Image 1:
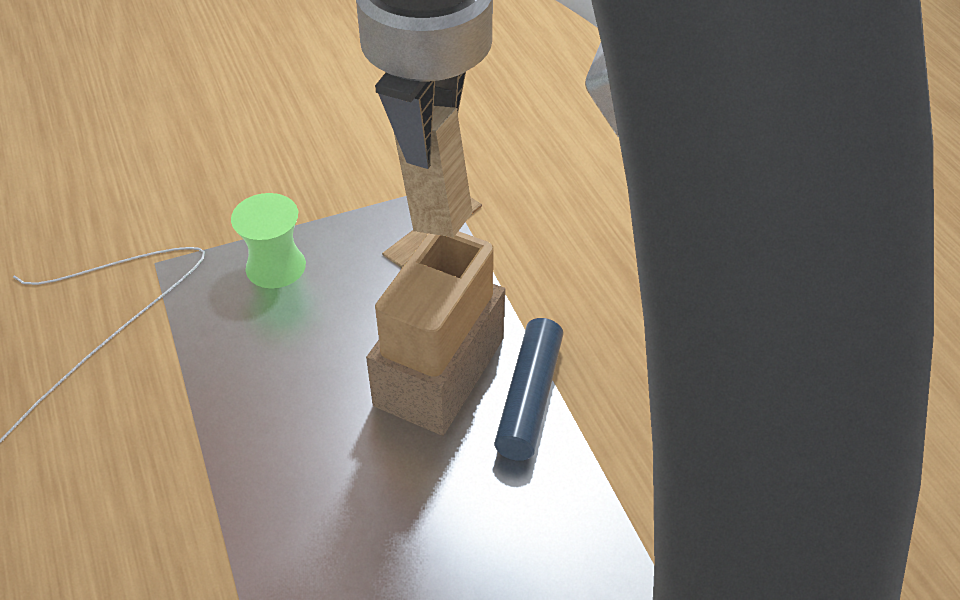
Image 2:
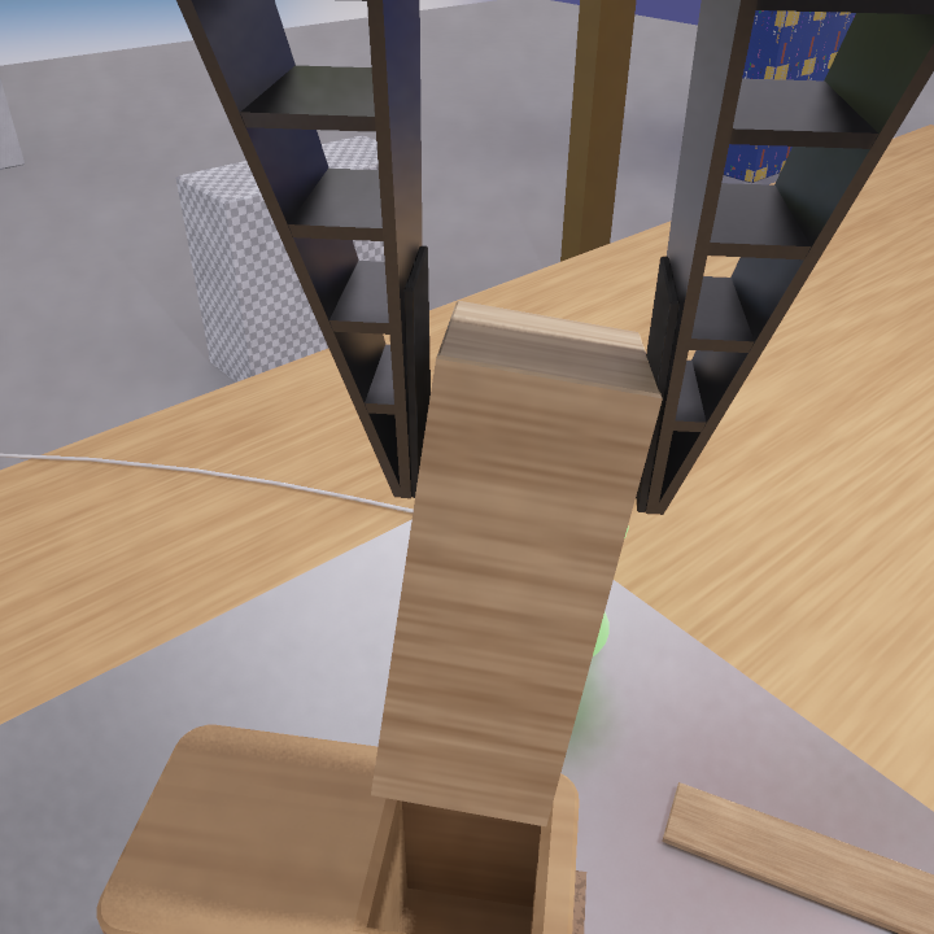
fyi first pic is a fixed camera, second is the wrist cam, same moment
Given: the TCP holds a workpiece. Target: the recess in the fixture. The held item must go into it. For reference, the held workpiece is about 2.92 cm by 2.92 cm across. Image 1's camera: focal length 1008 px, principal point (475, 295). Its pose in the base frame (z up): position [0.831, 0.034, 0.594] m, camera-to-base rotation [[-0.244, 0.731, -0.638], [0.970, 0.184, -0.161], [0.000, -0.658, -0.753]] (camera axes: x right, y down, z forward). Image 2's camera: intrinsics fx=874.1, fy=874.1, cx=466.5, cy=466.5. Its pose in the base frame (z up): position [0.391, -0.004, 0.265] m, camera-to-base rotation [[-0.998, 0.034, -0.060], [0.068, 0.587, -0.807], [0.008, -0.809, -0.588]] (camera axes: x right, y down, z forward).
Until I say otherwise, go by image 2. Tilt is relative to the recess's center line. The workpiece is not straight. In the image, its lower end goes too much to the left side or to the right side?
left
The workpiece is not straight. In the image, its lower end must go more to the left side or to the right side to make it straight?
right
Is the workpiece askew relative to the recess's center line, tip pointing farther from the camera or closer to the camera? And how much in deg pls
Closer, 11°
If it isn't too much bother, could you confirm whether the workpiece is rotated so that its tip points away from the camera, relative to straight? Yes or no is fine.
No
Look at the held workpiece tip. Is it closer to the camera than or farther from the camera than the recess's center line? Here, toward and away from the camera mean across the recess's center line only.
Farther
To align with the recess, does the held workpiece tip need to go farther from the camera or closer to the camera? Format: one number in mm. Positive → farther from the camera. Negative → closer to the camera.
-4.3
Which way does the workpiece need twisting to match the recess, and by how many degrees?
Clockwise, 3°
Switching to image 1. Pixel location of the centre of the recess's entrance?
(450, 253)
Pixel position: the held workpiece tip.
(443, 222)
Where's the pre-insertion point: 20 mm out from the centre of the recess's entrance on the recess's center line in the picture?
(449, 232)
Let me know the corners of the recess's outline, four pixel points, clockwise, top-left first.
(440, 232), (480, 246), (459, 276), (419, 261)
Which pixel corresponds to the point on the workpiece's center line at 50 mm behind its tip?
(431, 155)
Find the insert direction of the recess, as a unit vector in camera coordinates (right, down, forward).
[0.00, 0.66, 0.75]
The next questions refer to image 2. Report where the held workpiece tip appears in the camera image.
(465, 749)
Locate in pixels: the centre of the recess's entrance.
(460, 856)
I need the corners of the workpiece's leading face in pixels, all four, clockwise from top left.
(398, 684), (543, 710), (543, 826), (373, 795)
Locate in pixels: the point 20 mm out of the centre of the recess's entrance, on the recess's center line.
(460, 795)
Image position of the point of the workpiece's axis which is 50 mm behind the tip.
(515, 506)
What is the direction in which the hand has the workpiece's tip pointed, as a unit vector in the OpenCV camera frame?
[-0.16, 0.89, 0.42]
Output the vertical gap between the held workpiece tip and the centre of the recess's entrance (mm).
27.5 mm
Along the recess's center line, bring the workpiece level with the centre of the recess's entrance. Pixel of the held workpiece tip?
(464, 835)
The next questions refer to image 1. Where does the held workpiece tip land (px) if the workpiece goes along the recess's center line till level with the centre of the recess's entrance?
(444, 251)
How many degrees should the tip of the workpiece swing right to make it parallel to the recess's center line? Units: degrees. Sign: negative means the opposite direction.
-7
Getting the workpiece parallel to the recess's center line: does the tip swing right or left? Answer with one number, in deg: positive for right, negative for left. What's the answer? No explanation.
-7
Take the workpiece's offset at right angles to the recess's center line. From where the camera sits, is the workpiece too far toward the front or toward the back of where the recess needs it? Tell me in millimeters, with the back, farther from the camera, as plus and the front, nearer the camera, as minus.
+2.2 mm
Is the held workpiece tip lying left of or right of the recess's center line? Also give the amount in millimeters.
Left, 3.8 mm
